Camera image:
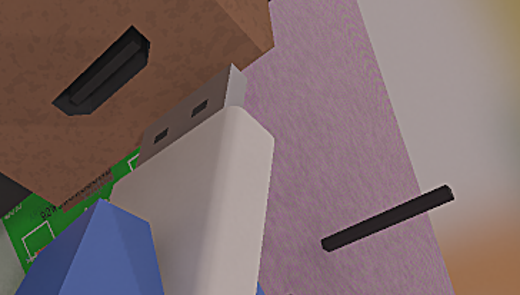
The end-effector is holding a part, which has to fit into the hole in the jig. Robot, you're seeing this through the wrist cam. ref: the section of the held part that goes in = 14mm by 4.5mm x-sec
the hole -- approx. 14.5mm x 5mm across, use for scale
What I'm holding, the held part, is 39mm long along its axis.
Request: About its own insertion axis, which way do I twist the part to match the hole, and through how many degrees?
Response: Clockwise, through 4 degrees.
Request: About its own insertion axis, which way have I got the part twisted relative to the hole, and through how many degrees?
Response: Counterclockwise, through 4 degrees.
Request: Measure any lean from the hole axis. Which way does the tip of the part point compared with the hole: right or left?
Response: Right
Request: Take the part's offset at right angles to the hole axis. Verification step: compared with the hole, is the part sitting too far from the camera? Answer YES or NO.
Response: YES
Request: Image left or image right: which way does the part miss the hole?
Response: Image right
